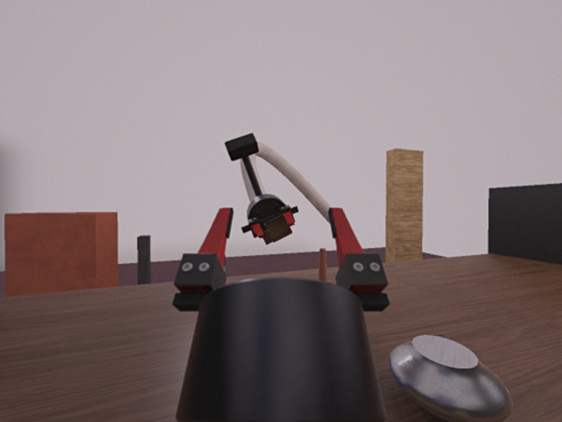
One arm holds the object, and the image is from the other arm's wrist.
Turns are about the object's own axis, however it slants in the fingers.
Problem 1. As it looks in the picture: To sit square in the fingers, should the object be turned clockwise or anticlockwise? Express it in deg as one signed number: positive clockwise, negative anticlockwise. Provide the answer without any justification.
+5
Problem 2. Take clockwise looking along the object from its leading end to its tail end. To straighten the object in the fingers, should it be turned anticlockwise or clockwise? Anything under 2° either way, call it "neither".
clockwise
